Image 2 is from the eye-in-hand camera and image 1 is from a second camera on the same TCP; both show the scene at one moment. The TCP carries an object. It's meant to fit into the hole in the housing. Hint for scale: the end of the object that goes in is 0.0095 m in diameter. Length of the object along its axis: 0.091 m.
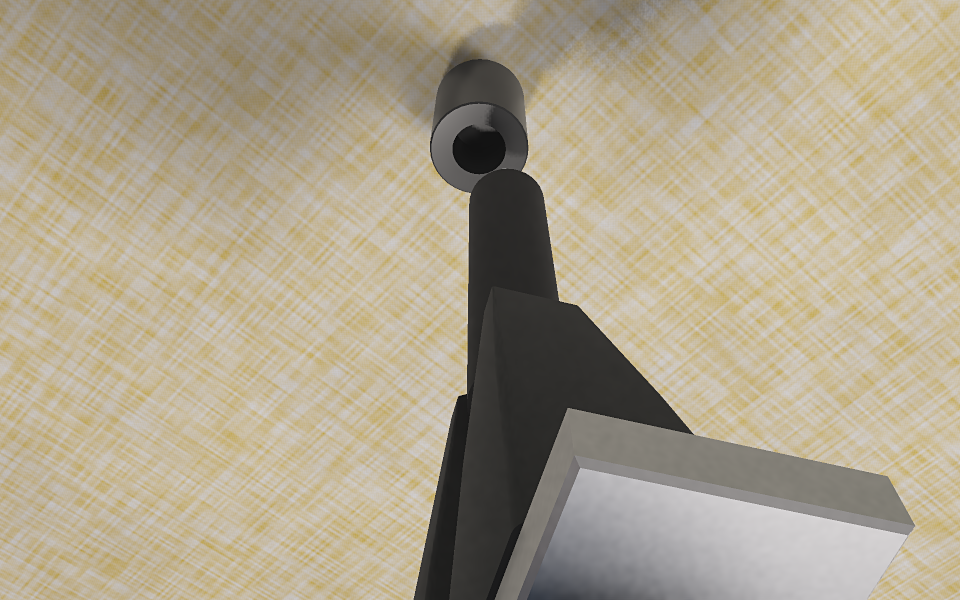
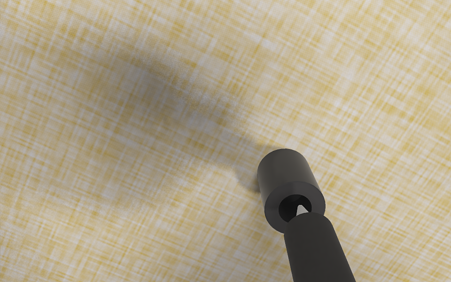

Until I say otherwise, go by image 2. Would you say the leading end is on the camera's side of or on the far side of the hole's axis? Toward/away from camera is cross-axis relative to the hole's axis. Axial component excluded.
Camera's side
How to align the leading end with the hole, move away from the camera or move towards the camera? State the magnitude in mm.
5.8 mm away
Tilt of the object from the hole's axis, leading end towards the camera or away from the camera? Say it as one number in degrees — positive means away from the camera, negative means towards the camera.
0.8
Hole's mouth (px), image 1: (479, 149)
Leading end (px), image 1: (504, 171)
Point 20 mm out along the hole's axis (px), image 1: (478, 184)
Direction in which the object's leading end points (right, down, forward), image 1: [0.00, -0.50, 0.86]
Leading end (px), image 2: (300, 207)
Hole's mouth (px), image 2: (295, 209)
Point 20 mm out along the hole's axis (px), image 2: (304, 238)
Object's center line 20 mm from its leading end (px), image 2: (310, 238)
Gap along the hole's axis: 9.4 mm
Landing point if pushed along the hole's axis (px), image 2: (295, 194)
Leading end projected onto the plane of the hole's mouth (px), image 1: (504, 155)
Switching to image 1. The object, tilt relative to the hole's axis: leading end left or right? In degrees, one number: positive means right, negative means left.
-0.7
